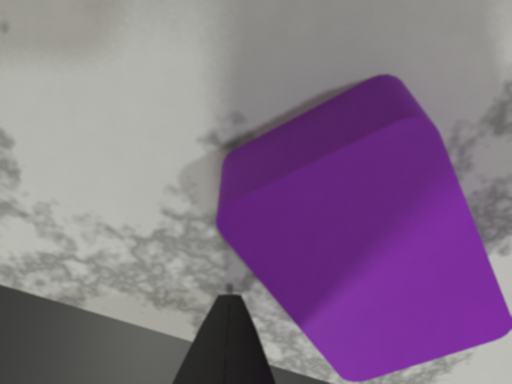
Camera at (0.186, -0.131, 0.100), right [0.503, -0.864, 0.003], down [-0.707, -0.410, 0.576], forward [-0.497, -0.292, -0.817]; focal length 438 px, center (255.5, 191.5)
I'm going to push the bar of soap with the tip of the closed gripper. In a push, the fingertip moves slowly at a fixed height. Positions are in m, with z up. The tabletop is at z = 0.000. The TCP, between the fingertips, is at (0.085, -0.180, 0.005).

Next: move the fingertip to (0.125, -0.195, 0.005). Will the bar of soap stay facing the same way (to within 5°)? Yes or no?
Yes

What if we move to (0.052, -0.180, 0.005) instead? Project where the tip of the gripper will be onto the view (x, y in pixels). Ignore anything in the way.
(187, 356)
